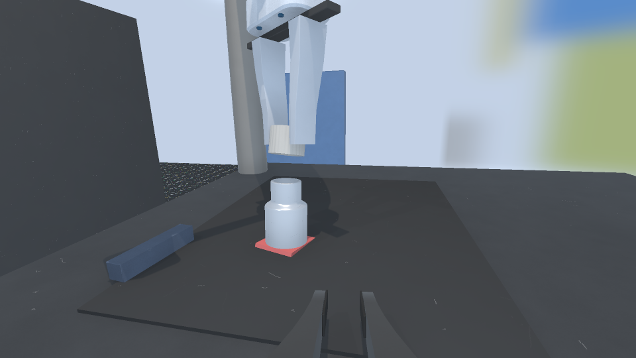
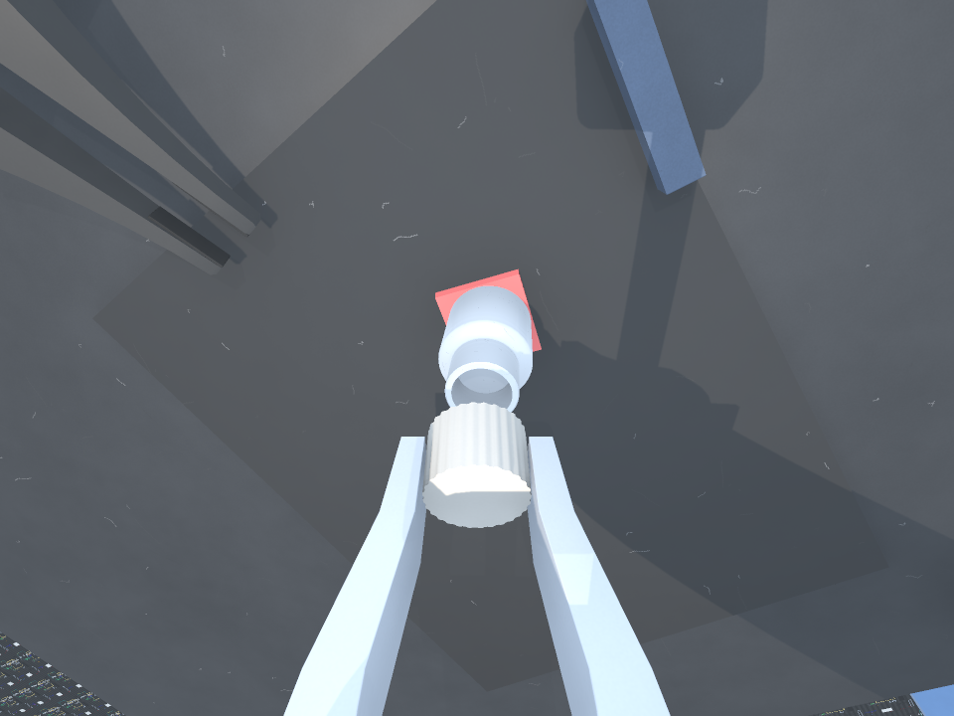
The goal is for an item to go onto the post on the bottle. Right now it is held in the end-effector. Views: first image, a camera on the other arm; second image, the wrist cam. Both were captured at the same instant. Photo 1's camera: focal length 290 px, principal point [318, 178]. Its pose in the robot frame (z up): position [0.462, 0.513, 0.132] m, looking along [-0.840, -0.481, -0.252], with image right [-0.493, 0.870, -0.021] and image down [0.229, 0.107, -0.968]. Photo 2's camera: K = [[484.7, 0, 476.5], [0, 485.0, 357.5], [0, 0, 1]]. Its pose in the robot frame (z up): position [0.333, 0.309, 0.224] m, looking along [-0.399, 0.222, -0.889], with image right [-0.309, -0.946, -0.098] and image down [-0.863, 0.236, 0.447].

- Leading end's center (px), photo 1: [286, 154]
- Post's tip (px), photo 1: [286, 180]
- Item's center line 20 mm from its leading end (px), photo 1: [288, 133]
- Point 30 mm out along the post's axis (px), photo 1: [286, 149]
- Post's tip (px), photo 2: [481, 394]
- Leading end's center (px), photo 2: [476, 436]
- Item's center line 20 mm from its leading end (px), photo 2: [476, 485]
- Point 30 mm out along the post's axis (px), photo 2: [475, 445]
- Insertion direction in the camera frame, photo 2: [0.07, -0.51, 0.86]
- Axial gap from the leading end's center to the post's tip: 24.8 mm
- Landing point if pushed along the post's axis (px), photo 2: [481, 394]
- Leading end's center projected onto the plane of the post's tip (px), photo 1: [286, 180]
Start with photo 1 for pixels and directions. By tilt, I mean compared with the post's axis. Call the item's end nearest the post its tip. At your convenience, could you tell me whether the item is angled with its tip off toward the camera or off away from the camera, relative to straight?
Toward
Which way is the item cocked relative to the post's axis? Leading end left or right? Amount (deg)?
Left, 5 deg
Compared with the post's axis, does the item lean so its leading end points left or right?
Left
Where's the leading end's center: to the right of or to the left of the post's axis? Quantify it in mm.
Right, 0.3 mm
